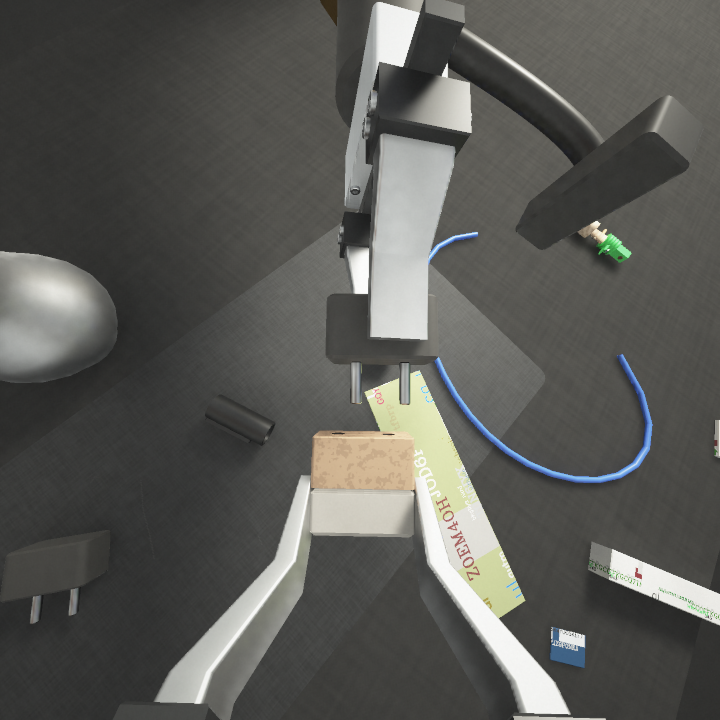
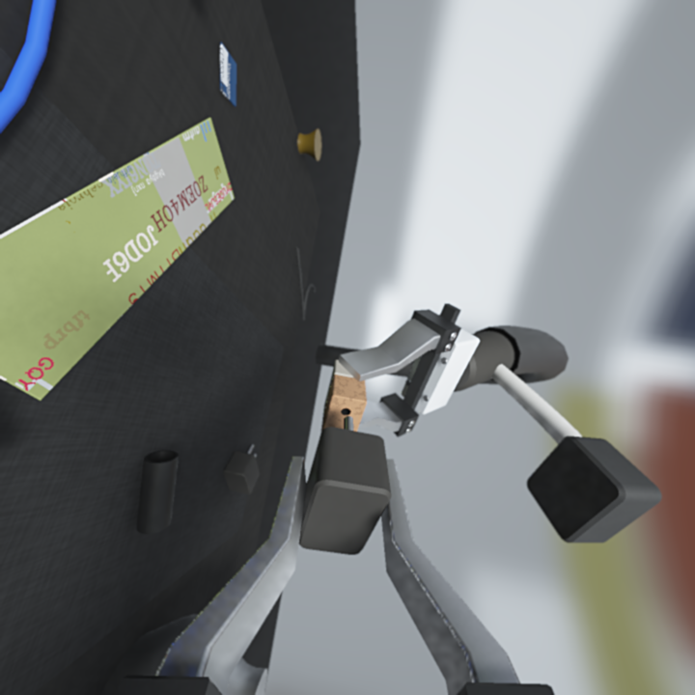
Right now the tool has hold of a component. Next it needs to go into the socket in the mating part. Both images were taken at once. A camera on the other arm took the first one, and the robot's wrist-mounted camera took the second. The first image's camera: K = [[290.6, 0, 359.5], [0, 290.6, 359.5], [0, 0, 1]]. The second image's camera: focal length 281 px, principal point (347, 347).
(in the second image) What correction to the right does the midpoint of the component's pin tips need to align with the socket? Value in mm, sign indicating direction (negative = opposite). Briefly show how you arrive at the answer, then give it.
Tip at (343, 433), socket at (341, 425)
Gap along the axis ≈ 11.2 mm
Pushed straight in, it lands at (344, 416)
Its miss has a component of 1.9 px to the right
Scale that way ≈ 1.99 px/mm
Offset = 1.9 / 1.99 = 1.0 mm
Answer: -1.0

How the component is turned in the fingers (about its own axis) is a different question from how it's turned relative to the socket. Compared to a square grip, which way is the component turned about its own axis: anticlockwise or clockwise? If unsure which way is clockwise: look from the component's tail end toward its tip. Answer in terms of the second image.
Clockwise

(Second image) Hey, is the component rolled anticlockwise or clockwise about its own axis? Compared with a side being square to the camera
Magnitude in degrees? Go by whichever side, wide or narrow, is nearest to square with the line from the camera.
Clockwise, 13°

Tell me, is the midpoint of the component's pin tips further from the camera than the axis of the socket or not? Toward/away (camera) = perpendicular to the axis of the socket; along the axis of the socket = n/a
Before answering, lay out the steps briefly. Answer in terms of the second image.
The second image: tip at (343, 433), socket at (341, 425)
The first image: tip at (380, 404), socket at (363, 433)
Let g be the gap along the axis, d the offset away from the second image's camera, and s the offset to the right in the second image
s ≈ 1.0 mm
In the second image it looks 3.5 mm out along the axis: 0.71 g + 0.7 d = 3.5
In the first image it looks 11.2 mm out along the axis: 0.99 g - 0.03 d - 0.14 s = 11.2
Solving: g = 11.3 mm, d = -6.4 mm
Answer: No
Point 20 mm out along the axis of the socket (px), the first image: (363, 381)
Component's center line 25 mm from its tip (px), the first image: (380, 340)
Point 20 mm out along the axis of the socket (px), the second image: (340, 458)
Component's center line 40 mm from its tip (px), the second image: (341, 523)
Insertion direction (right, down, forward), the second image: [0.01, -0.50, 0.87]
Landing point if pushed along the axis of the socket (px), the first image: (380, 434)

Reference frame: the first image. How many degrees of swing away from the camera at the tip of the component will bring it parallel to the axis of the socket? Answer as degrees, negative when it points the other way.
0
